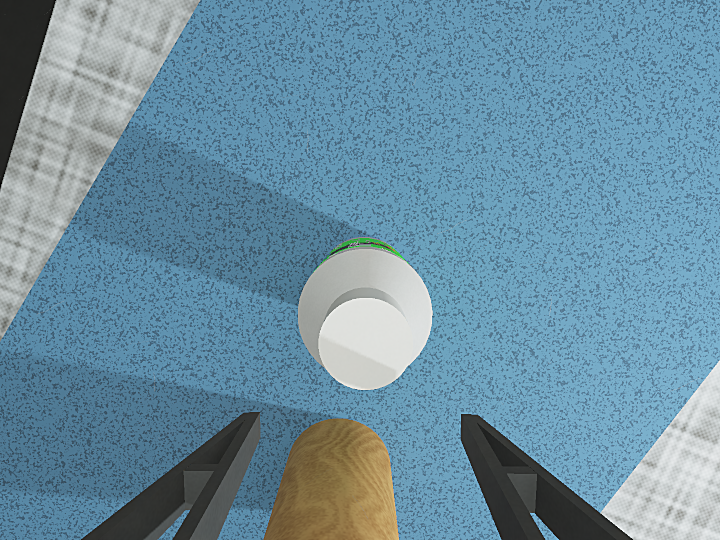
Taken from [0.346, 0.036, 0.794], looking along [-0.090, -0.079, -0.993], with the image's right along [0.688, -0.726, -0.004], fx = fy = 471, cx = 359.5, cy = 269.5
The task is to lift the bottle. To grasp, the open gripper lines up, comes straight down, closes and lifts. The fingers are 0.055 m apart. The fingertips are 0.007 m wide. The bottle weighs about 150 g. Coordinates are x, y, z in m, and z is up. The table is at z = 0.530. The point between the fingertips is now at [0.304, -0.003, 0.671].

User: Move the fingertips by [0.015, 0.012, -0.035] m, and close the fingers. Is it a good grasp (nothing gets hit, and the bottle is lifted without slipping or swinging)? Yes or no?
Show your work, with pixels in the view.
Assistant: Open fingertips: [285, 325] and [445, 326]
Their height above the table: 0.106 m
Way in: clear.
The fingers overlap it by 0.023 m from their tips.
Width at the pads: 0.029 m
Once gripped, the pads press on it about 35° from head-on.
Weight: about 150 g
Center of mass: [364, 299], 0.000 m horizontally from the middle of where it's gripped
The pads can hold that.
Answer: Yes

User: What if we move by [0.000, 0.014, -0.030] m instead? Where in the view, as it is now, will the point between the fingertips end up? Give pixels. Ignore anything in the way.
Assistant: [329, 357]

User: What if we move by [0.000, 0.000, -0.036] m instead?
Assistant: [360, 379]

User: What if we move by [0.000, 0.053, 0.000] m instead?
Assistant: [216, 295]

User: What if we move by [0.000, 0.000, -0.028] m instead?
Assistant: [360, 388]
